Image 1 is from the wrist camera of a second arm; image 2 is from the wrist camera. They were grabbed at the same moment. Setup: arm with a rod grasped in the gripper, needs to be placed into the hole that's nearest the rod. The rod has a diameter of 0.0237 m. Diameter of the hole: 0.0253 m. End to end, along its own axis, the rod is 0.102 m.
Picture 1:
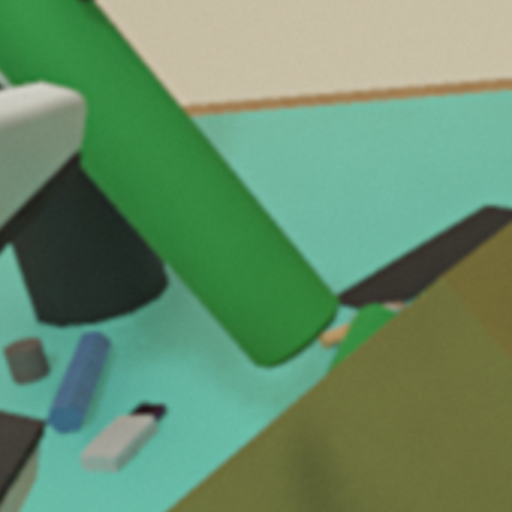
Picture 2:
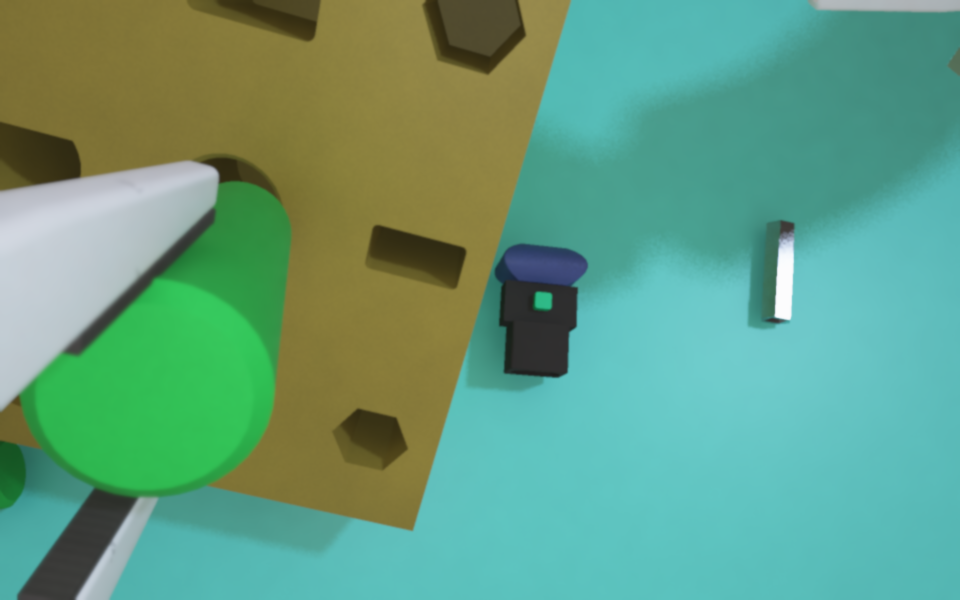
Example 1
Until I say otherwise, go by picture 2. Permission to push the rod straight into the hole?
Not yet. Tilt the rod's tail end 15° to the left and 9° toward the bottom of the picture, pivoting on its tip. Shift the rod 7 mm to the left and 2 mm toward the top of the picture. Then slide it straight in.
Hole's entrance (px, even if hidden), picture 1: (353, 363)
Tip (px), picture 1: (302, 338)
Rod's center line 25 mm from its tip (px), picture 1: (230, 253)
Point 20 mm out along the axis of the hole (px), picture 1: (298, 296)
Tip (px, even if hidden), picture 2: (239, 231)
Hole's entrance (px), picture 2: (227, 209)
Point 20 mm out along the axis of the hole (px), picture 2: (195, 235)
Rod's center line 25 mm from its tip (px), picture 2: (228, 251)
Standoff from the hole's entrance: 11 mm
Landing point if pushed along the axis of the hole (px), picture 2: (254, 216)
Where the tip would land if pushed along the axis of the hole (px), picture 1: (335, 378)
